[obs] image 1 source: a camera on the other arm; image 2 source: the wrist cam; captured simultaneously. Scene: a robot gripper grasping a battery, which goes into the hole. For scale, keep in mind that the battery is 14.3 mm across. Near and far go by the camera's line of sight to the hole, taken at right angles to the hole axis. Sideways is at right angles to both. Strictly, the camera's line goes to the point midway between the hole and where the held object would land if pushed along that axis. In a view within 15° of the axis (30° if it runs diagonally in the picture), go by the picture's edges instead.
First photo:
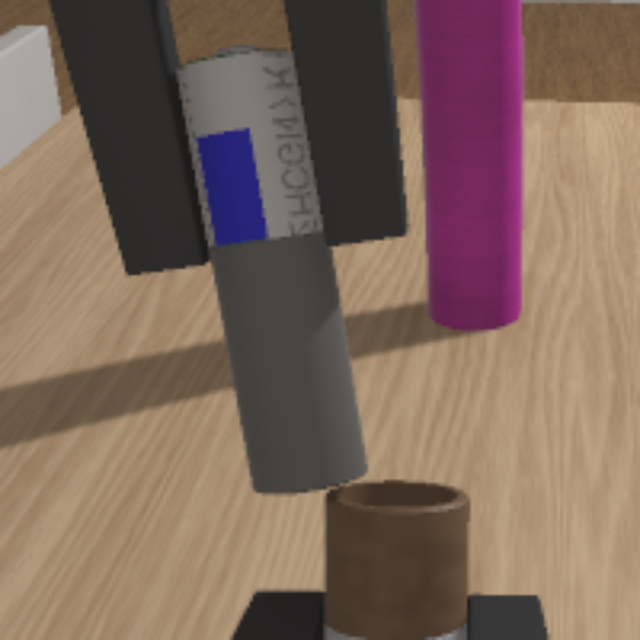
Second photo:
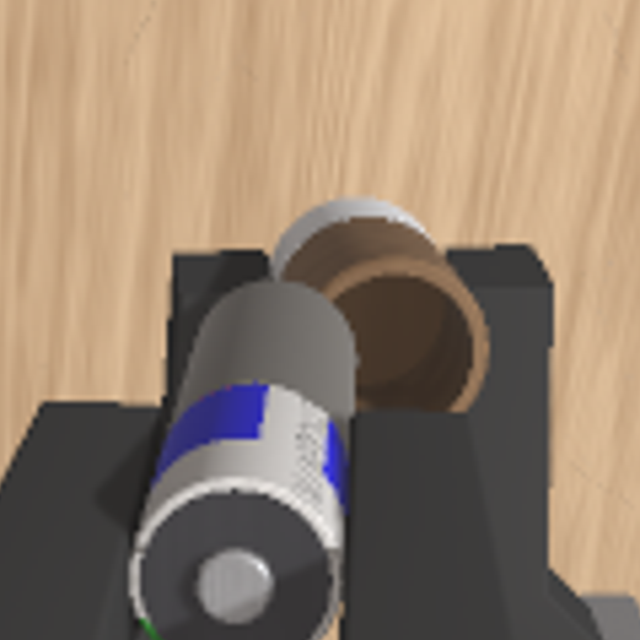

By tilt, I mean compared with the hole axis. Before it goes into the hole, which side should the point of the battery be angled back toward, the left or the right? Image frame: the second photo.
It should be angled back toward the left.

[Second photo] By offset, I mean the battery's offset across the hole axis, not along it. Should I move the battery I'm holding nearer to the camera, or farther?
I should move it farther.

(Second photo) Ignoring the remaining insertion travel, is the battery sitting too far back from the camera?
No.

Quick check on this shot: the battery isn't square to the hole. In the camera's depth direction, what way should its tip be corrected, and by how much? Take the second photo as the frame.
Toward the camera, 4°
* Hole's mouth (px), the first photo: (397, 494)
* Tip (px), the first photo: (311, 481)
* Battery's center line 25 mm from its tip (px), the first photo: (276, 278)
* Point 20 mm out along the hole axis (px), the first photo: (398, 330)
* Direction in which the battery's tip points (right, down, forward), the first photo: [0.14, 0.97, 0.21]
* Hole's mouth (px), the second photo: (392, 355)
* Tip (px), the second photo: (275, 357)
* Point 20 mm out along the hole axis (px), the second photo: (431, 428)
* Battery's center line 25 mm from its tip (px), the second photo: (258, 453)
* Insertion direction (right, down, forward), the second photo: [-0.19, -0.25, 0.95]
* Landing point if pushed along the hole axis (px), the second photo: (274, 353)
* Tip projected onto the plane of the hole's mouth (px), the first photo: (311, 491)
